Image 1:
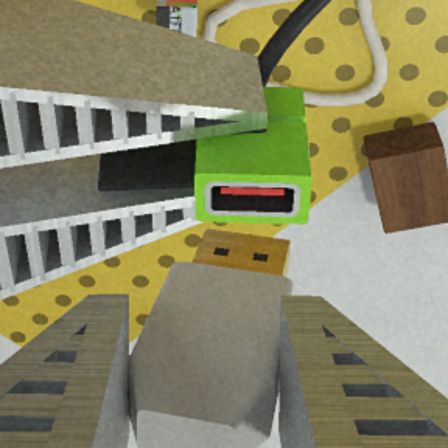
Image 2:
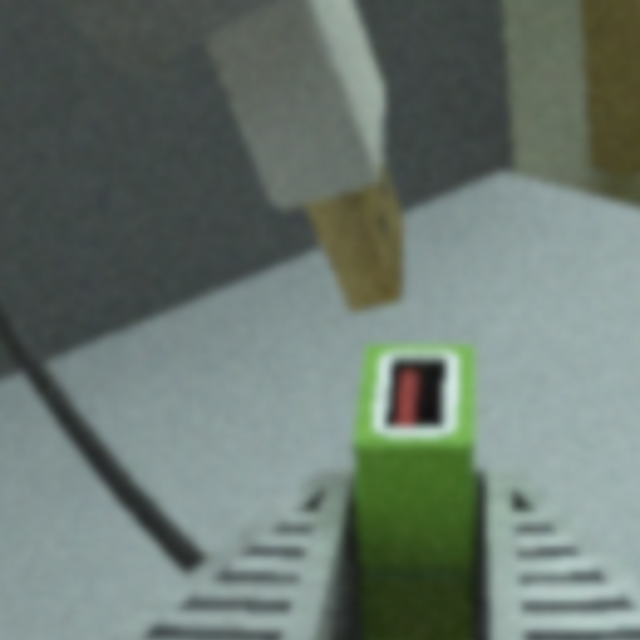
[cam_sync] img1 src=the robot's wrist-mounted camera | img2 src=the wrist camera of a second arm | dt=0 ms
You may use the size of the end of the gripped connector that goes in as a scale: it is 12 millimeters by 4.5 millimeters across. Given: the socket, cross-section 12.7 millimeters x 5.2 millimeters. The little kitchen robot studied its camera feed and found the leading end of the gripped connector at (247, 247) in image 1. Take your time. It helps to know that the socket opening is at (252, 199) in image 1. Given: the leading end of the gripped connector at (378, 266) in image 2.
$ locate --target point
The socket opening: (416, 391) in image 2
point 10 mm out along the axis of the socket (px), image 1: (252, 247)
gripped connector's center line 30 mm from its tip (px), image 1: (201, 390)
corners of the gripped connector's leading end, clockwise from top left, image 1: (205, 227), (291, 239), (289, 267), (204, 255)
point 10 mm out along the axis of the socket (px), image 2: (414, 290)
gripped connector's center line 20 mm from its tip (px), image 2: (300, 63)
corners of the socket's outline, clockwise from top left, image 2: (390, 356), (447, 356), (445, 429), (383, 429)
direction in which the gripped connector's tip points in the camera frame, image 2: [0.28, 0.84, 0.46]
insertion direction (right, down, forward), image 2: [0.01, 0.95, 0.32]
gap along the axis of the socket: 12.7 mm
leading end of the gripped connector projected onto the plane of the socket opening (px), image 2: (383, 396)
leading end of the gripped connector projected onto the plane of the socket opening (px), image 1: (246, 185)
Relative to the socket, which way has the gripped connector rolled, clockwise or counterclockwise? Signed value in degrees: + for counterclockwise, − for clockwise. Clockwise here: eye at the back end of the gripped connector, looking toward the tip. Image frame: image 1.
0
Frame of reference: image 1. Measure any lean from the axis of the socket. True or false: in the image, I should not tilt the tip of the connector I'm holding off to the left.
False
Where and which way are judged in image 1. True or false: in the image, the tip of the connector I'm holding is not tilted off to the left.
True
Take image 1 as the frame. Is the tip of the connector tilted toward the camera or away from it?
away
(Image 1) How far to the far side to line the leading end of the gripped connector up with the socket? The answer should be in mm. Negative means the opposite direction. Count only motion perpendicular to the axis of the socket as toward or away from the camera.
+3.0
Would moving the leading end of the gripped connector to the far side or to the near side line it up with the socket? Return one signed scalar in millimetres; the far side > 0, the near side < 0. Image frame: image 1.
+3.0
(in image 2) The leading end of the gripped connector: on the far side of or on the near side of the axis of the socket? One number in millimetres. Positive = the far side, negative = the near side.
-0.7
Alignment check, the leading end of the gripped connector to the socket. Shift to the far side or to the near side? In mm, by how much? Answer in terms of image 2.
far side, 0.7 mm
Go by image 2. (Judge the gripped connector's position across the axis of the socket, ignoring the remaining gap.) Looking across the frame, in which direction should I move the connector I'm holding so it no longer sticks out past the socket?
To the right.
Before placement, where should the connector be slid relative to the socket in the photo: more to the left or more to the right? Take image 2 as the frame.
It should be slid more to the right.
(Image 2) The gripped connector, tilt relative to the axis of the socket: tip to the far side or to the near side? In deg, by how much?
far side, 10°
